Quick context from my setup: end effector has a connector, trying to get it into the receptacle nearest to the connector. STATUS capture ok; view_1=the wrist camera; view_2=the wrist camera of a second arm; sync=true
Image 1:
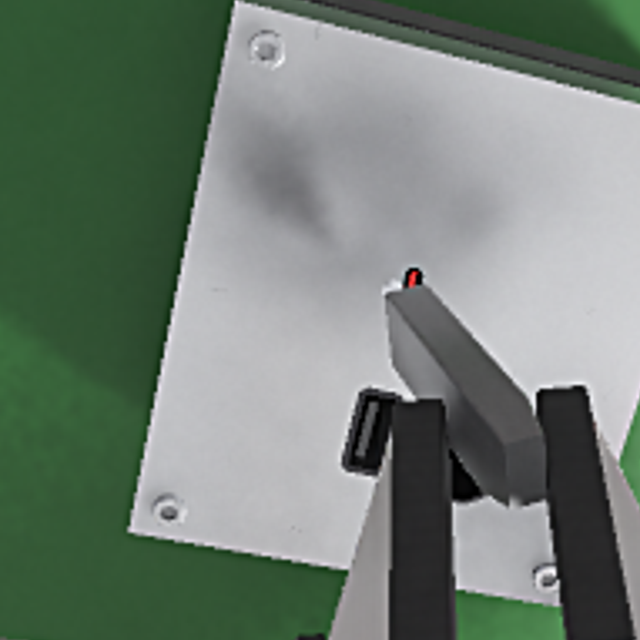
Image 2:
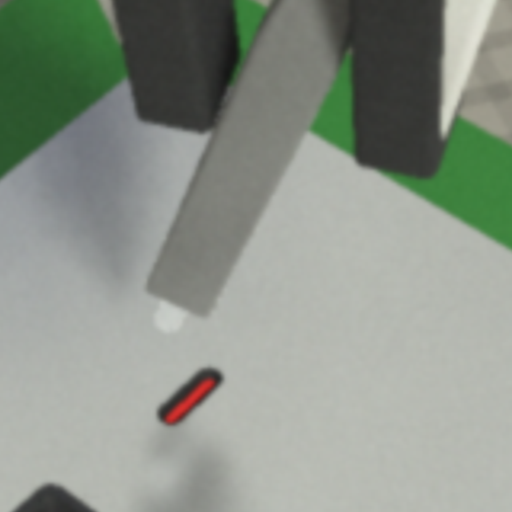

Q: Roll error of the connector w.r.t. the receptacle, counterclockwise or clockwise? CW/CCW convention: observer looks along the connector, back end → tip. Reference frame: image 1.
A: counterclockwise

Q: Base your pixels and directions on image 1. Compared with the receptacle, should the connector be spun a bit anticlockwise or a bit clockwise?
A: clockwise
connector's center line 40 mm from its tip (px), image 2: (311, 18)

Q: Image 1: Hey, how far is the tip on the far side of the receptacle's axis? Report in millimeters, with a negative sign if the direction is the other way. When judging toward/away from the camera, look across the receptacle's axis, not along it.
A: -3

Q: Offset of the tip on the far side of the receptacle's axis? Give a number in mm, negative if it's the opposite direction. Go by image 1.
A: -3

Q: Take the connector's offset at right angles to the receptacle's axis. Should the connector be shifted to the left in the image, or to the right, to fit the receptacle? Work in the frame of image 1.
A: It should be shifted to the right.

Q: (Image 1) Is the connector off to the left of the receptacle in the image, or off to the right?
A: It's off to the left.

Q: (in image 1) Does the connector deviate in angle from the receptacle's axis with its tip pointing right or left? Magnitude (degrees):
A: left, 14°
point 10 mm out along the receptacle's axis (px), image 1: (413, 317)
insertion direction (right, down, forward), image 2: [0.02, 0.53, 0.85]
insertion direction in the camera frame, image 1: [-0.11, -0.36, 0.93]
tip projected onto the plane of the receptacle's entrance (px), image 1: (390, 281)

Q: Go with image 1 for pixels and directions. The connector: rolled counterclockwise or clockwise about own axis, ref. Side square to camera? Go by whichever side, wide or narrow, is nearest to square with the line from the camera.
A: clockwise
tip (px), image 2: (177, 298)

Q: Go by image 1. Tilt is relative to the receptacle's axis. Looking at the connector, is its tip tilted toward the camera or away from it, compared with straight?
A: toward
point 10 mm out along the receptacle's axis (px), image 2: (195, 329)
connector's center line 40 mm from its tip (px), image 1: (497, 436)
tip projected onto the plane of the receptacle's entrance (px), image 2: (173, 370)
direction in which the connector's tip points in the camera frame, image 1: [-0.36, -0.40, 0.84]
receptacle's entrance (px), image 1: (409, 294)
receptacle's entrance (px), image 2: (190, 395)
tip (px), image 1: (393, 305)

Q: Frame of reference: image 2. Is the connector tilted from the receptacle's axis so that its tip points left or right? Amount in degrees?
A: left, 12°

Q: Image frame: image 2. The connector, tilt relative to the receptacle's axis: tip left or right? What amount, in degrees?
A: left, 12°
